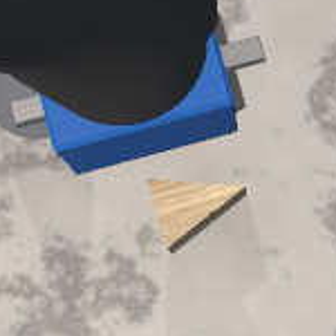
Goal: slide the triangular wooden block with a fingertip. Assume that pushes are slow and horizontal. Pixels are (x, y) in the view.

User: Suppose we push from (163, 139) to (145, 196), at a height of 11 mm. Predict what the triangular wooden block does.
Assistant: It slides, and turns counterclockwise by about 35° (seen from above).
